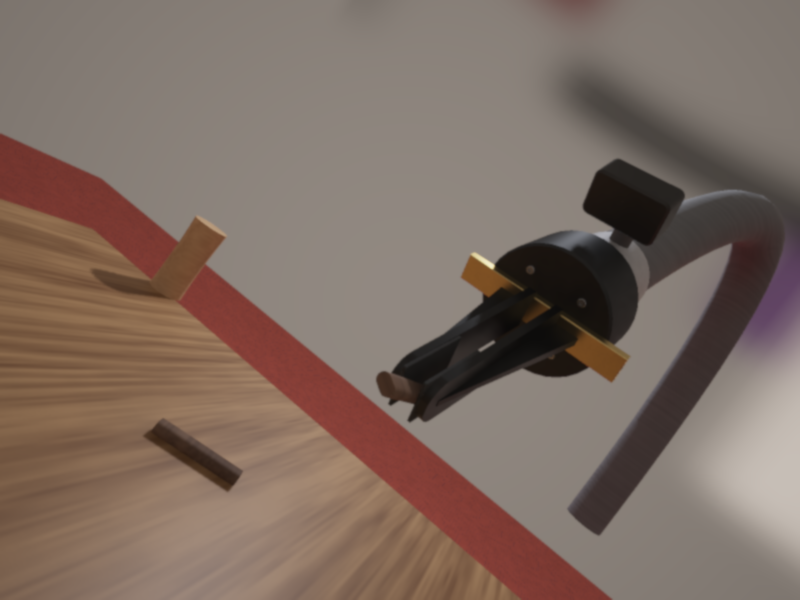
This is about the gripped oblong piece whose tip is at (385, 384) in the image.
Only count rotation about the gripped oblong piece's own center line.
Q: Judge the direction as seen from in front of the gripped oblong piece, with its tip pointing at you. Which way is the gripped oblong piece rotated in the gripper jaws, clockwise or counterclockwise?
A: Clockwise
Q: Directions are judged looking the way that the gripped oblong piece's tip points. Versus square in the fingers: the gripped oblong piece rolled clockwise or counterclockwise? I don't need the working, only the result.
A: Counterclockwise
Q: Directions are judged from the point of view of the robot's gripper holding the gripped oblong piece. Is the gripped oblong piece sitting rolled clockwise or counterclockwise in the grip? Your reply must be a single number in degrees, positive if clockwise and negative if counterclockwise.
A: -28.9
